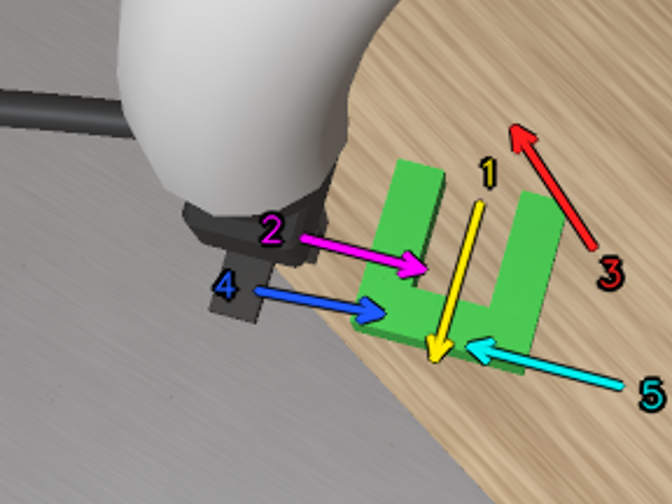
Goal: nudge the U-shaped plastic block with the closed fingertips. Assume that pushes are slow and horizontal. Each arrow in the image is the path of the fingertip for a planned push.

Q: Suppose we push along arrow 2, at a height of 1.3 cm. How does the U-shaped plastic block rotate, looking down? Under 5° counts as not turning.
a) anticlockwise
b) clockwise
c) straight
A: c
